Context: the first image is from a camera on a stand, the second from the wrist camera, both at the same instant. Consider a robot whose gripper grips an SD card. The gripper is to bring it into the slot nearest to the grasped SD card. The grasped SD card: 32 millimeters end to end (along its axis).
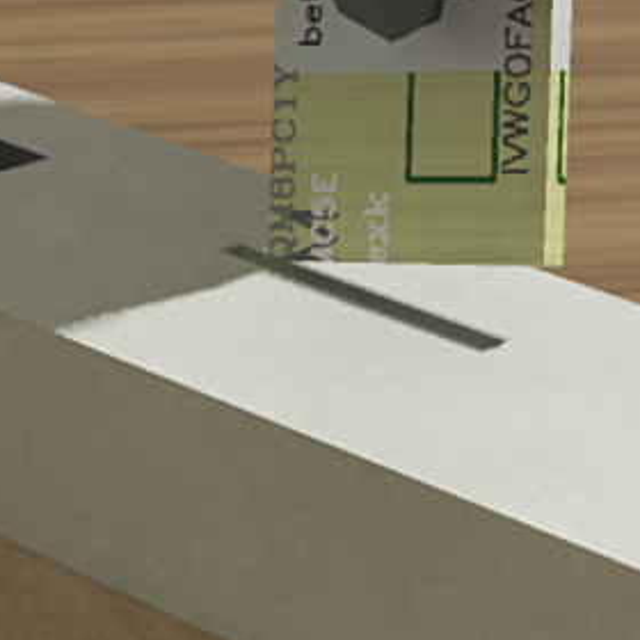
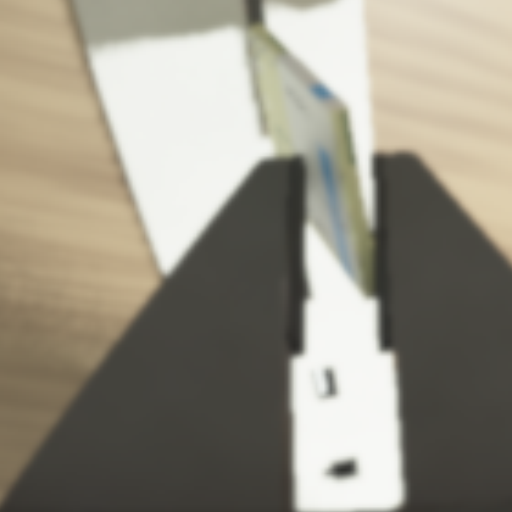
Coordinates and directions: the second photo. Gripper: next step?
Tilt the SD card's rear end 13° to the left and 15° away from the viewer, pivoting on its leading end. Move the SD card 4.1 mm toward the viewer. Then push it straight in.
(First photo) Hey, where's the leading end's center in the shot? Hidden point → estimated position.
[411, 264]
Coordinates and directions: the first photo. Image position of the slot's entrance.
[360, 293]
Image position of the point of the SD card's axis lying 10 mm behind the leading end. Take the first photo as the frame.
[415, 119]
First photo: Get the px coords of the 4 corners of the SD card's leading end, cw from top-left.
[268, 260], [287, 261], [562, 267], [543, 267]
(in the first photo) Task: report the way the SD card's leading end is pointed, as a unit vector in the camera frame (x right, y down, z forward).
[-0.02, 1.00, 0.07]
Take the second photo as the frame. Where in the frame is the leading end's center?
[270, 106]
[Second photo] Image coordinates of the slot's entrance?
[264, 68]
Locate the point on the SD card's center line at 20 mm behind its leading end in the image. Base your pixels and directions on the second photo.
[319, 165]
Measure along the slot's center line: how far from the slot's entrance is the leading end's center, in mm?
3.4 mm
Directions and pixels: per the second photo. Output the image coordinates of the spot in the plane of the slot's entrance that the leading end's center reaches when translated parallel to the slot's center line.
[268, 91]
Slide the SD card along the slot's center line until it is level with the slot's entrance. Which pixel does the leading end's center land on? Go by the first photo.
[406, 309]
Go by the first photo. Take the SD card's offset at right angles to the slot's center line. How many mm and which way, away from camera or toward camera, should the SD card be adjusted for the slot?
2.5 mm away from the camera.
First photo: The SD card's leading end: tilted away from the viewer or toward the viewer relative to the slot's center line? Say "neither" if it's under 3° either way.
Toward
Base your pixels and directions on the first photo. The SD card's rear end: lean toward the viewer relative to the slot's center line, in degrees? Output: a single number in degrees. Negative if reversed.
-20
